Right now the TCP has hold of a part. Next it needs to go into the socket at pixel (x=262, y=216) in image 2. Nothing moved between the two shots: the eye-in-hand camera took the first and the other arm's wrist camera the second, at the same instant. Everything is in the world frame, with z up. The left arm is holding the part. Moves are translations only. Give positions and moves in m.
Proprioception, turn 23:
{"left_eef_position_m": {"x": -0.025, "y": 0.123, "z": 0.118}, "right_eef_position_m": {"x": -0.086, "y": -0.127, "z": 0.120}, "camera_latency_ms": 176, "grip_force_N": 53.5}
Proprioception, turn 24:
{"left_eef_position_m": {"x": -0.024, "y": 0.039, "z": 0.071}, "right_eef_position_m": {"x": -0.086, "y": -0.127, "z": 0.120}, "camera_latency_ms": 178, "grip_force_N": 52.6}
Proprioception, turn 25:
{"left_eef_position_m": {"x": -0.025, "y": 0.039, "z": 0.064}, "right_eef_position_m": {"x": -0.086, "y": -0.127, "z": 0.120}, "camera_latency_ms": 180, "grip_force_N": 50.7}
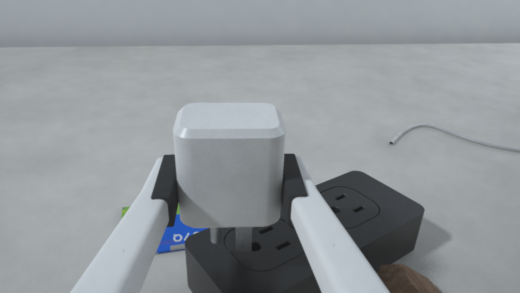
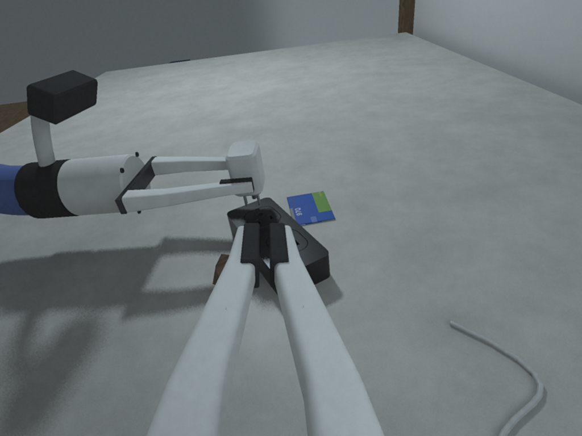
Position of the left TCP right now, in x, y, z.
{"x": -0.025, "y": 0.039, "z": 0.064}
